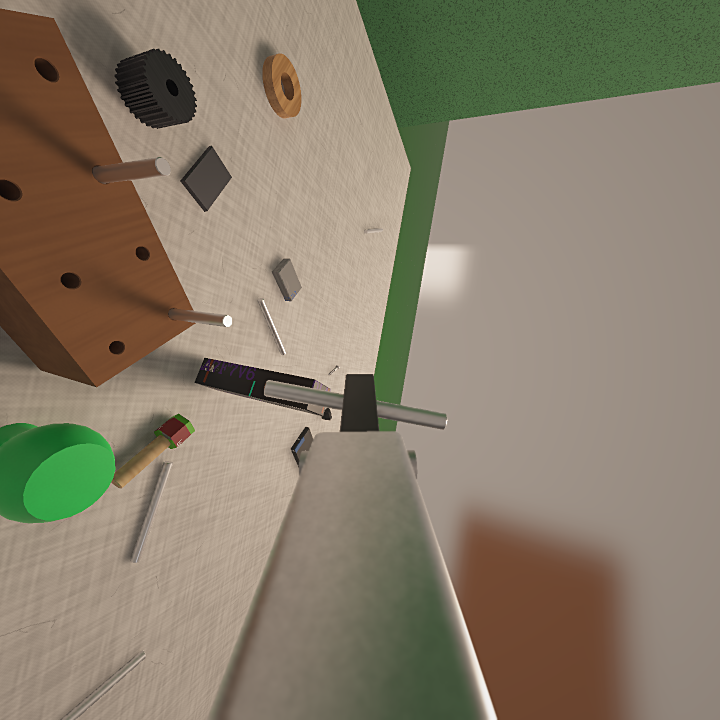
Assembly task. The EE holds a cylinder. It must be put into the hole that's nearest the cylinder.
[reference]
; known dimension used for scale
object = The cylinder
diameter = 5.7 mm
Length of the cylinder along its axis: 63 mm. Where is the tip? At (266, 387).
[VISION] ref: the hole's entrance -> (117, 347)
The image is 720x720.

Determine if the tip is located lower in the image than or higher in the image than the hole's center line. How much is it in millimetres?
2.8 mm lower

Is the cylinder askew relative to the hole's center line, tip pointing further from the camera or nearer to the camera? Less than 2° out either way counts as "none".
Nearer

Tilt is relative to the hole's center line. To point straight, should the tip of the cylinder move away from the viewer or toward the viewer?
away

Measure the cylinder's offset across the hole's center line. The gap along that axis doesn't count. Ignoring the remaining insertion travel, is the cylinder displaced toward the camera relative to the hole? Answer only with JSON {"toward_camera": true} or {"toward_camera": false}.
{"toward_camera": false}

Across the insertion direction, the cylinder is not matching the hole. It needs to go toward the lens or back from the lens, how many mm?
Toward the lens, 3.6 mm.

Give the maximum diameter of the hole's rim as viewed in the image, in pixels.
15

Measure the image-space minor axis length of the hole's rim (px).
13

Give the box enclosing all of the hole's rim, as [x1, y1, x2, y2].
[109, 340, 124, 354]

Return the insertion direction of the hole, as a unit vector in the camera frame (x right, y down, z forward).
[-0.91, -0.15, 0.38]

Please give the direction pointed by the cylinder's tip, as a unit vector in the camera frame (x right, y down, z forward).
[-0.98, -0.19, 0.00]

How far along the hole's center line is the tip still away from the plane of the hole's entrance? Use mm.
79.4 mm

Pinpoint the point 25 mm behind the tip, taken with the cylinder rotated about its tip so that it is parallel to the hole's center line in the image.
(329, 402)

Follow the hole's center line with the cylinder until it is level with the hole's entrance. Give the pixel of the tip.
(123, 355)
